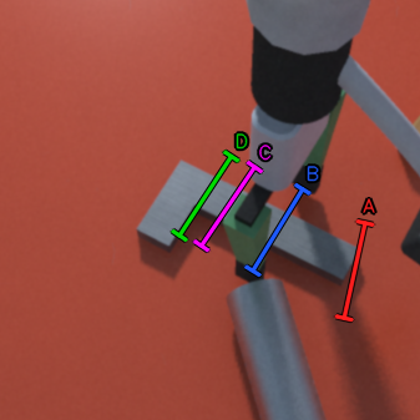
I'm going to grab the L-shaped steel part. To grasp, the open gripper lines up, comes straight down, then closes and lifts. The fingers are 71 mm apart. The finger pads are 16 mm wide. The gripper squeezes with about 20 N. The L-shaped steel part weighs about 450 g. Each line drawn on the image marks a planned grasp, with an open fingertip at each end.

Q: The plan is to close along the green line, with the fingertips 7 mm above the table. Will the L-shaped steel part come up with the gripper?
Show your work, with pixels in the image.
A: Open fingertips: [179, 235] and [231, 156]
Way in: a finger hits the L-shaped steel part at [167, 228].
Answer: No.
